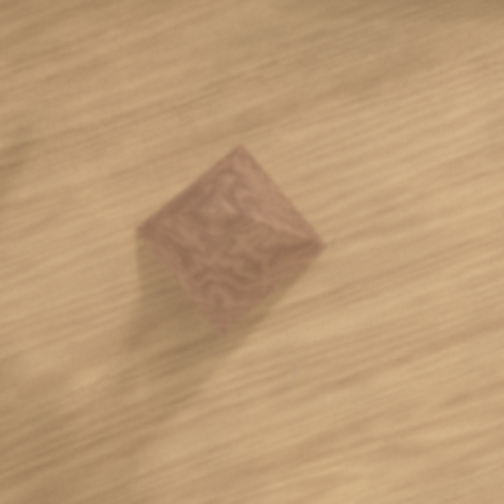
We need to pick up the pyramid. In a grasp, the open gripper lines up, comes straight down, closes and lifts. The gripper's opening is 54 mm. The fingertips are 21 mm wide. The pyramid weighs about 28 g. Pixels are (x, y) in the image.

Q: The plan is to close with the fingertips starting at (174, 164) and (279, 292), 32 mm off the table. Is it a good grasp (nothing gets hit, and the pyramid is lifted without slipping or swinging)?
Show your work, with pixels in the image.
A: Way in: clear.
The fingers overlap it by 26 mm from their tips.
Width at the pads: 22 mm
Once gripped, the pads press on it about 20° from head-on.
Weight: about 28 g
Center of mass: (226, 230), 0 mm horizontally from the middle of where it's gripped
The pads can hold that.
Answer: Yes.
